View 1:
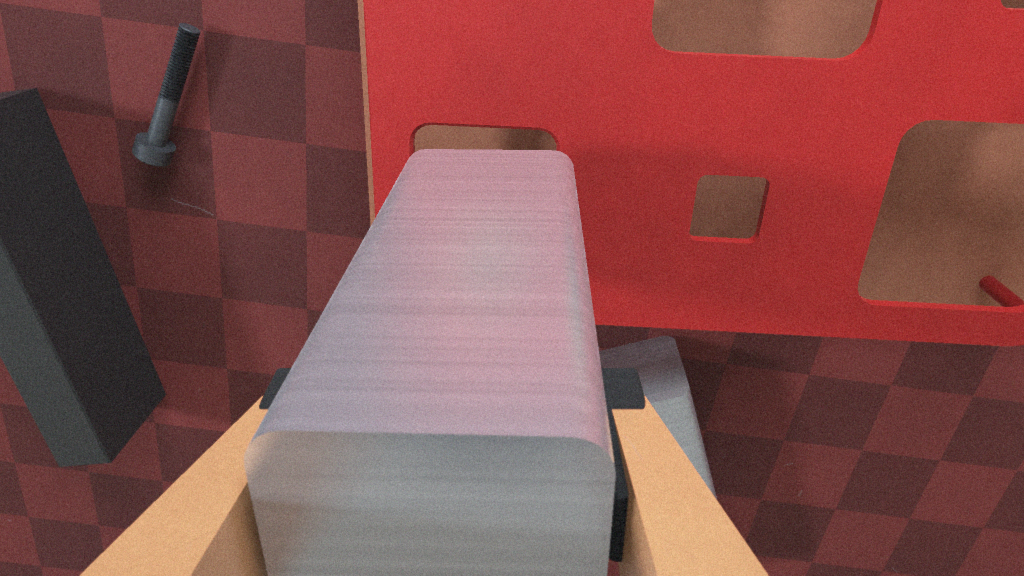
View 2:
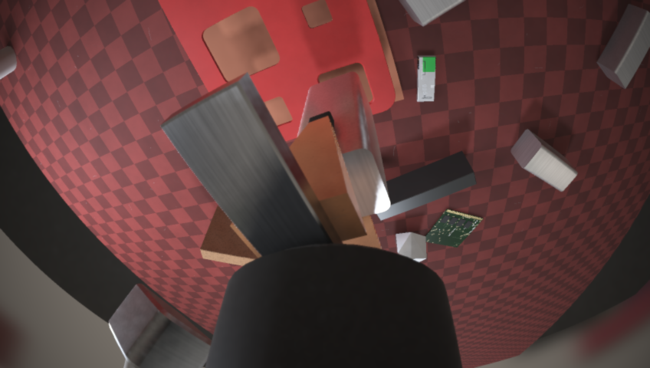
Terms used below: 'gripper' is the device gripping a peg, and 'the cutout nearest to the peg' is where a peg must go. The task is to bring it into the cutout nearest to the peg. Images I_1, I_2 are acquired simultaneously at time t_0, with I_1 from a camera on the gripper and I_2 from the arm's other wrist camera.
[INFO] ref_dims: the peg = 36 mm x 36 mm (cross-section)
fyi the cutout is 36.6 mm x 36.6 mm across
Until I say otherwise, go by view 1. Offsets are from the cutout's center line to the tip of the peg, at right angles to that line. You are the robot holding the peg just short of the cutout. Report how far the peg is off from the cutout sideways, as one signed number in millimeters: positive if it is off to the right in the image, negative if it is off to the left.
+3.2 mm

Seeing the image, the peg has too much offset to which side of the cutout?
The right

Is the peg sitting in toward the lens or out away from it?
in

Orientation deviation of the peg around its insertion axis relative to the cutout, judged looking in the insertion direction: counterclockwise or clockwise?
counterclockwise

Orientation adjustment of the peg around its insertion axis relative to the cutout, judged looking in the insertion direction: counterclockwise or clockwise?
clockwise
